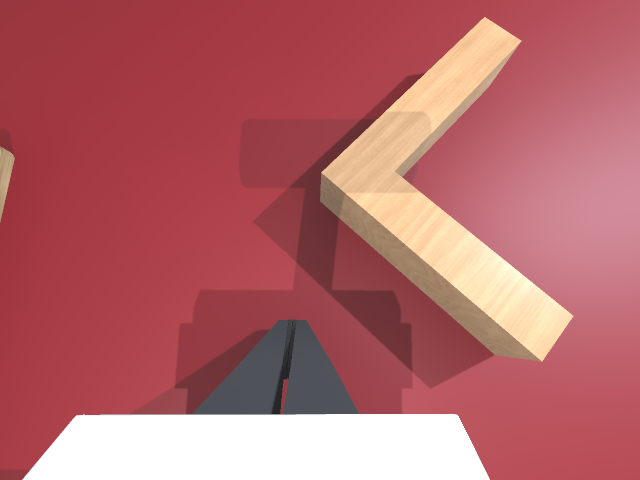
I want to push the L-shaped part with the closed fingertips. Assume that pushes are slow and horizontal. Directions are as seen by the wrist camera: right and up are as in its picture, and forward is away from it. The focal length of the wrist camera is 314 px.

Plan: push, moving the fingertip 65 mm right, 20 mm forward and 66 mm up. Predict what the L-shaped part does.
It slides along with almost no turn.
